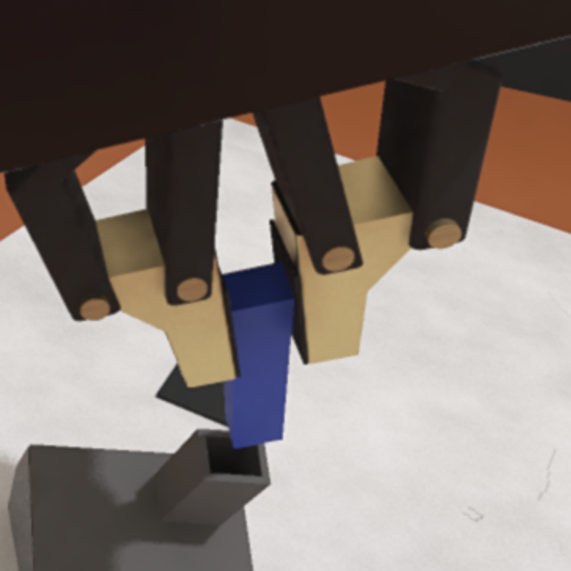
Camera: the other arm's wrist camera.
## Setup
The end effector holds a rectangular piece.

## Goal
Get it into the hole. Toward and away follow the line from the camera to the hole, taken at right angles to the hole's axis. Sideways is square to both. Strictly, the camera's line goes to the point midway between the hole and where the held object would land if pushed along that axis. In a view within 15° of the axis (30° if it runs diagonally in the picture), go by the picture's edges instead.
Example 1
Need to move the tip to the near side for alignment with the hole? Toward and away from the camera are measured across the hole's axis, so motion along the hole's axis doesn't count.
yes

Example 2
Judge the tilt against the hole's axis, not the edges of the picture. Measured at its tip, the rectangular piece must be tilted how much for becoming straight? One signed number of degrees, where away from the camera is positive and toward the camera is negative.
-17°

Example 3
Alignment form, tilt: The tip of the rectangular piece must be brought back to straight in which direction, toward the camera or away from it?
The tip must be brought back 17° toward the camera.

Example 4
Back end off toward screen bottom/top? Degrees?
Toward screen top, 13°

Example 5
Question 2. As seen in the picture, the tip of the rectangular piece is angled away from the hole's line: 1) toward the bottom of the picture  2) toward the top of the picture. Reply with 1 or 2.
1

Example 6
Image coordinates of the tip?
(253, 428)

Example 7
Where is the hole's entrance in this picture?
(233, 455)

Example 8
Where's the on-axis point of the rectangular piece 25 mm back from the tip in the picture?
(254, 384)

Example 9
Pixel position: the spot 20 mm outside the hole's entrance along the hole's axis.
(270, 421)

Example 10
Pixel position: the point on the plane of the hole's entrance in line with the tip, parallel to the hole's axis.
(239, 441)

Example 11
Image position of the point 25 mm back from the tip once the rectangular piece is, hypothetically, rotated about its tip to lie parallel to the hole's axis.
(303, 380)
